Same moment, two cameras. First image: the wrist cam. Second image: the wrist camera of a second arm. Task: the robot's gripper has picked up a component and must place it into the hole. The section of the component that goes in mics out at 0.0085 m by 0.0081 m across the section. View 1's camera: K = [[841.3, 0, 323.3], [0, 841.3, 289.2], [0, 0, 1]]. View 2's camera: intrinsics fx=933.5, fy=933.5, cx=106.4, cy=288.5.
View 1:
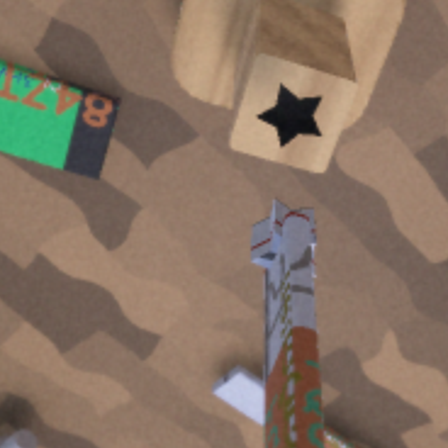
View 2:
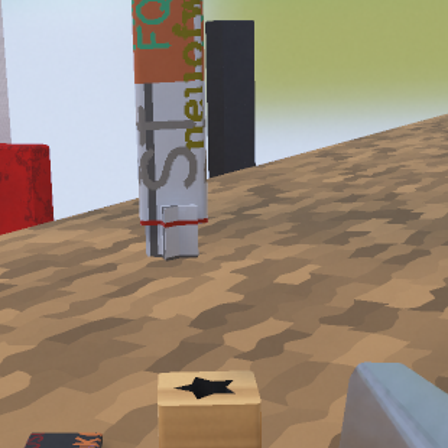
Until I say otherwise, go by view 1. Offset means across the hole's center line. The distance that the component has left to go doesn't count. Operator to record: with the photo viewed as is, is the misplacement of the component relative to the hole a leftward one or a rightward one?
Leftward
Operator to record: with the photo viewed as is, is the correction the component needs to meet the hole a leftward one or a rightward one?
Rightward
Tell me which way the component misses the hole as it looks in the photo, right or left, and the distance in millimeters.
Left, 1.6 millimeters
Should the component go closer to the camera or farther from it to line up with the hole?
Closer
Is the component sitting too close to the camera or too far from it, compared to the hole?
Too far
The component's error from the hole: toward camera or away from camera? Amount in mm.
Away from camera, 4.3 mm.
